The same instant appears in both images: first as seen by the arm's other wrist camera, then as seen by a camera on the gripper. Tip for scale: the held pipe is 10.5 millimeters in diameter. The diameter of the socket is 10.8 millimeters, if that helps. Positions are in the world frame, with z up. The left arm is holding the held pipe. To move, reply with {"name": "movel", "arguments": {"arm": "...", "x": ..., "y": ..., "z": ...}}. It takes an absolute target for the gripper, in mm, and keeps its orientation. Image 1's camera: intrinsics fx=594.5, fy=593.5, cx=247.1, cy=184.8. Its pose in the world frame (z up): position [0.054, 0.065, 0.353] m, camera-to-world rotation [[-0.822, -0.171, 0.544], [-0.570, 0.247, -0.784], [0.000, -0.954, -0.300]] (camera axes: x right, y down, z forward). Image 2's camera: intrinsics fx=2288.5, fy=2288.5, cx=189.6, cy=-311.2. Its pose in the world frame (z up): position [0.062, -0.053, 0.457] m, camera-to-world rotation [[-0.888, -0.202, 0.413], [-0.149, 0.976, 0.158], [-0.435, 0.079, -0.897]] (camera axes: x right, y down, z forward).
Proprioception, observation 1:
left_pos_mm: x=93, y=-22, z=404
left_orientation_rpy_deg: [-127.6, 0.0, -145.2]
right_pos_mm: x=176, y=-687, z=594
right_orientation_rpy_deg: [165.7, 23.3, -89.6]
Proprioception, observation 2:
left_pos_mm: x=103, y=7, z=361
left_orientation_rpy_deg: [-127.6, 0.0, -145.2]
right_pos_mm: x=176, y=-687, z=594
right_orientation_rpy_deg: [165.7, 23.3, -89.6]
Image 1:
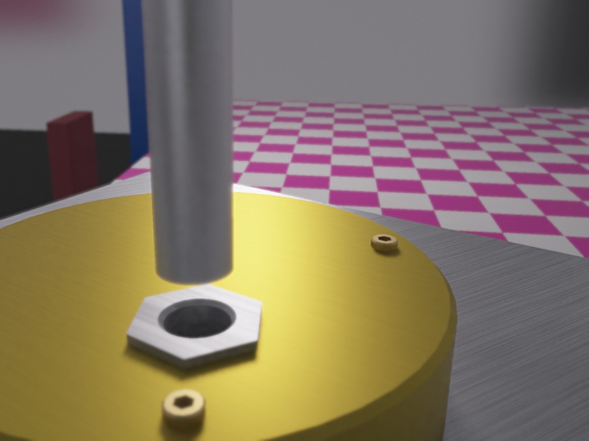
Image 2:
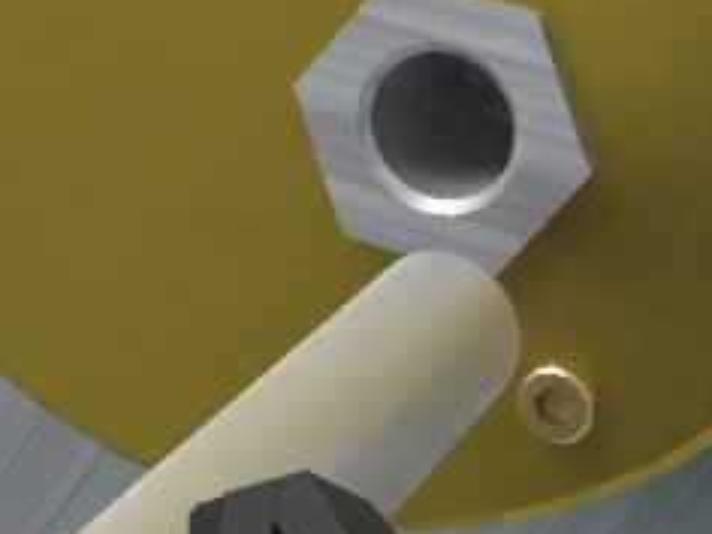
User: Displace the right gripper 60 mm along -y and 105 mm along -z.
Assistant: {"name": "movel", "arguments": {"arm": "right", "x": 176, "y": -747, "z": 489}}
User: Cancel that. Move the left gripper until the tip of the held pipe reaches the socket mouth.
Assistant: {"name": "movel", "arguments": {"arm": "left", "x": 110, "y": -1, "z": 347}}
